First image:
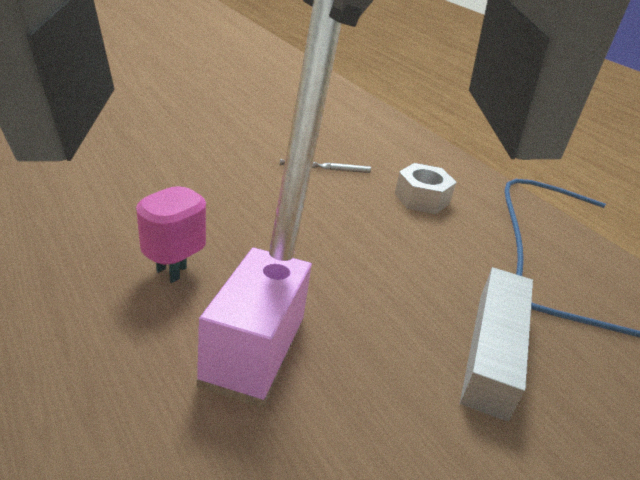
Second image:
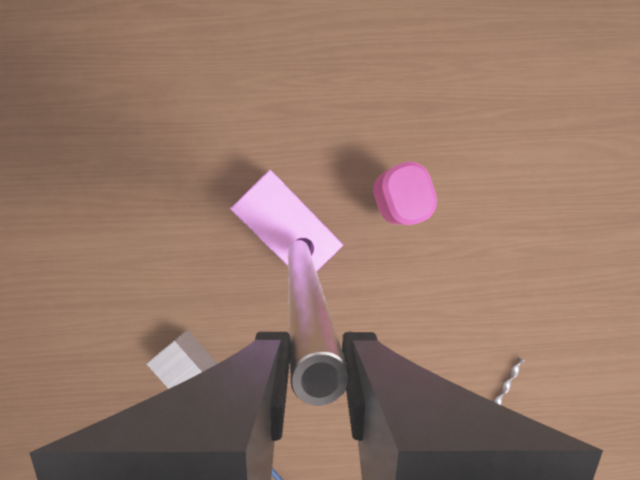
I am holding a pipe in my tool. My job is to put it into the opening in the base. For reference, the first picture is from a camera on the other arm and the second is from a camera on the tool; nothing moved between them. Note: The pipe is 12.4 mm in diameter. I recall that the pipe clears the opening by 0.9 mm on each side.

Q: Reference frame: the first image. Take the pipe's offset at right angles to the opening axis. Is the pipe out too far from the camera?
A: No
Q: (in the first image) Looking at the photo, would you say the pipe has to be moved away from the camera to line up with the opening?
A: Yes
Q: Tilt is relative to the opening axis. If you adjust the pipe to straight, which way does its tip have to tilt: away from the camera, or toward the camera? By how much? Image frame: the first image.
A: Away from the camera, 2 degrees
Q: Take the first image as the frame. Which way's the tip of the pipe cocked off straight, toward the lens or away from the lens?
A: Toward
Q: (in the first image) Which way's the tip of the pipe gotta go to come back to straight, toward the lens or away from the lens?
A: Away
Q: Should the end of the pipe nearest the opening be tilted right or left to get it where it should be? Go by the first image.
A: right
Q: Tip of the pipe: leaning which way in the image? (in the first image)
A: Left
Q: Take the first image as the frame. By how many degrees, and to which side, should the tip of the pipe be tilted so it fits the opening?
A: 3° to the right
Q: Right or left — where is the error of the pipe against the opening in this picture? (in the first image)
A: Right
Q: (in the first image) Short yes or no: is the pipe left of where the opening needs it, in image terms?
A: No
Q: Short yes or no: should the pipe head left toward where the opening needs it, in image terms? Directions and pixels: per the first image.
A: Yes
